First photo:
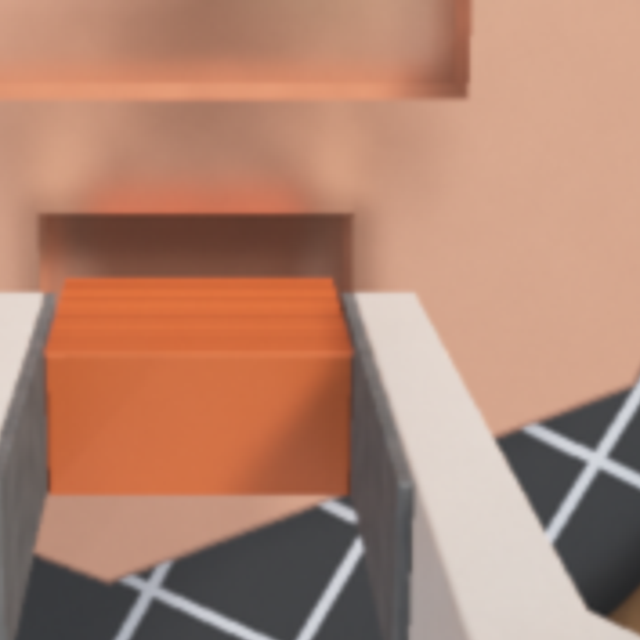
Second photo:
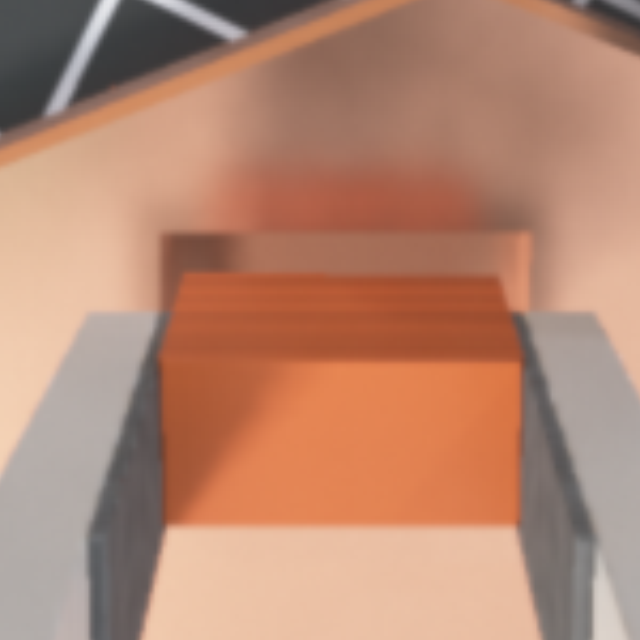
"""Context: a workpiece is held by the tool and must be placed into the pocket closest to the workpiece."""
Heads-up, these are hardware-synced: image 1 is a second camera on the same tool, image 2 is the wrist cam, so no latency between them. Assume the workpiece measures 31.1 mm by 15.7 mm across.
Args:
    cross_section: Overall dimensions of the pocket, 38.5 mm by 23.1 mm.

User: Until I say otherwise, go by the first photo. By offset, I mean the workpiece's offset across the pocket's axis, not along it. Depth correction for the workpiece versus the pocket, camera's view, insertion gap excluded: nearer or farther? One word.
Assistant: nearer
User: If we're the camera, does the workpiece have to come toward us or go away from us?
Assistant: toward us
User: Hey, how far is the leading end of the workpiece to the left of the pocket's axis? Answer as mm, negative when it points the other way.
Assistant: -0.4
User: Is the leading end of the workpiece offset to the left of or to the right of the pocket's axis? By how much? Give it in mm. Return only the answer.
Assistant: Right, 0.4 mm
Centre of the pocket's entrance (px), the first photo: (195, 301)
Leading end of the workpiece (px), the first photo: (198, 340)
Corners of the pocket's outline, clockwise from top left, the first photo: (37, 212), (353, 212), (349, 388), (42, 388)
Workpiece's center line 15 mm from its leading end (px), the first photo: (198, 401)
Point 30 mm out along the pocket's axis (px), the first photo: (195, 421)
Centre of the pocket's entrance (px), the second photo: (344, 338)
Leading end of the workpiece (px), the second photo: (341, 347)
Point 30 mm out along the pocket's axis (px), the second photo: (345, 483)
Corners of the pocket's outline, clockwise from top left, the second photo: (159, 233), (530, 233), (525, 440), (164, 440)
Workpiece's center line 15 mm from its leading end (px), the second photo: (341, 416)
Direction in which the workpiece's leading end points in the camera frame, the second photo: [0.00, -0.17, 0.99]
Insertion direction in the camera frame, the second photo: [0.00, -0.17, 0.98]
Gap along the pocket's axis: 6.9 mm
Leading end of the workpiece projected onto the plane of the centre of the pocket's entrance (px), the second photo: (341, 320)
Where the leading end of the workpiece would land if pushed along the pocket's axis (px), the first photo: (198, 317)
